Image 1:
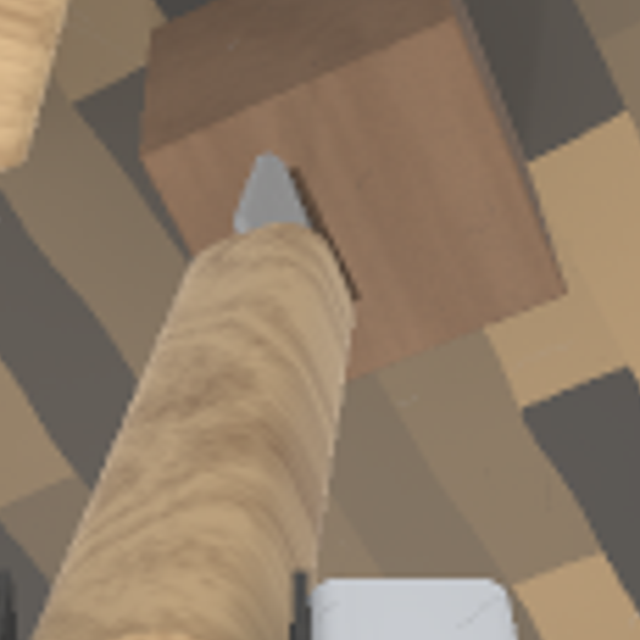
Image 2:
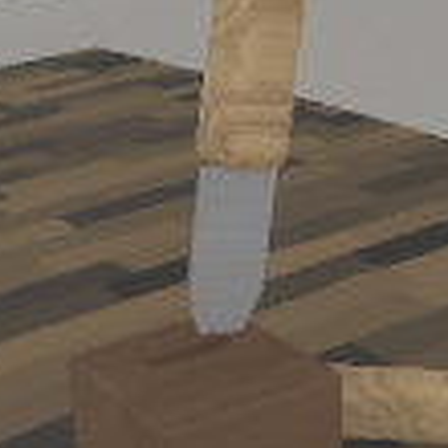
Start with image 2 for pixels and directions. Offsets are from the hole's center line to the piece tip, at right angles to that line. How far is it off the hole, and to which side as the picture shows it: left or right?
5.8 mm to the right
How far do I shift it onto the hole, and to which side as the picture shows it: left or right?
5.8 mm to the left
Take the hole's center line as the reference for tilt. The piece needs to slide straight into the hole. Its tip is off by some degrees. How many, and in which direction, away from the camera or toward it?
8 degrees, toward the camera.
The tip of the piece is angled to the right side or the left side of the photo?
It is angled to the left side.
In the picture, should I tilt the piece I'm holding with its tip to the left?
No
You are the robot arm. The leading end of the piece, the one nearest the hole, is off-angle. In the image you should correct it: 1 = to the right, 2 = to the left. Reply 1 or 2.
1
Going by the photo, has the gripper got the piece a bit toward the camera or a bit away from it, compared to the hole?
A bit away from the camera, 2.9 mm.
